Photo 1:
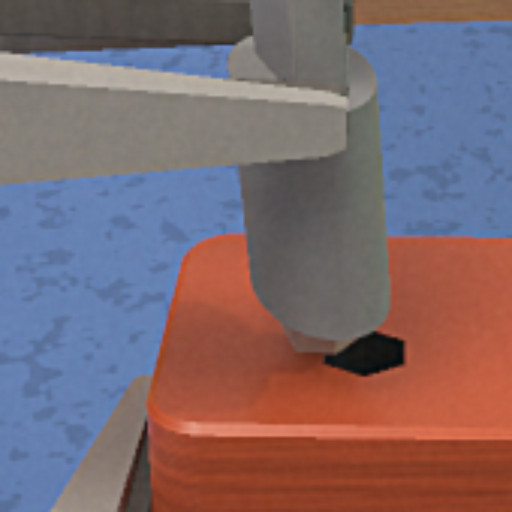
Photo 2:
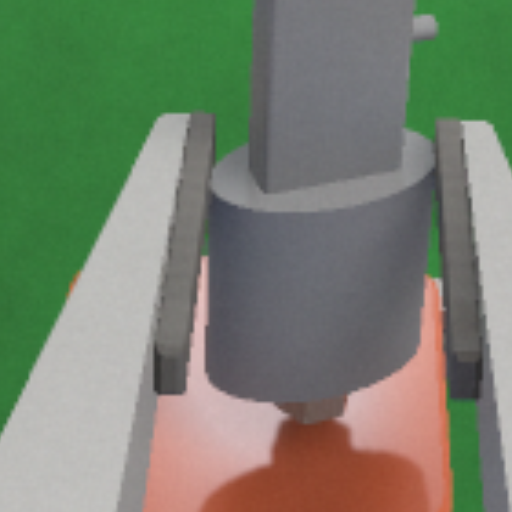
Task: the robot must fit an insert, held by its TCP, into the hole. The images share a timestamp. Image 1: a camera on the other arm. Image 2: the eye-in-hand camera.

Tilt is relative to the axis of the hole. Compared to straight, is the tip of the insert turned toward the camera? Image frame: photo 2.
No
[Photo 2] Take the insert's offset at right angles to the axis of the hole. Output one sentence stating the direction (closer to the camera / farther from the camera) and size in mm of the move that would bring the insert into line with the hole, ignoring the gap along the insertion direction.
Move it 3.6 mm farther from the camera.
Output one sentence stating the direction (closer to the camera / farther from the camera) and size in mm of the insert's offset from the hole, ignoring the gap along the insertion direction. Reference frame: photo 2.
The insert is 3.6 mm closer to the camera.
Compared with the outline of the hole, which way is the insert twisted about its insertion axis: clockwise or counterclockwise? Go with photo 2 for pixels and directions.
It's twisted counterclockwise.
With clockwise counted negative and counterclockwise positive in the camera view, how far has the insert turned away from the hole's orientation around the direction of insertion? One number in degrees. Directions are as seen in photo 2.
+21°
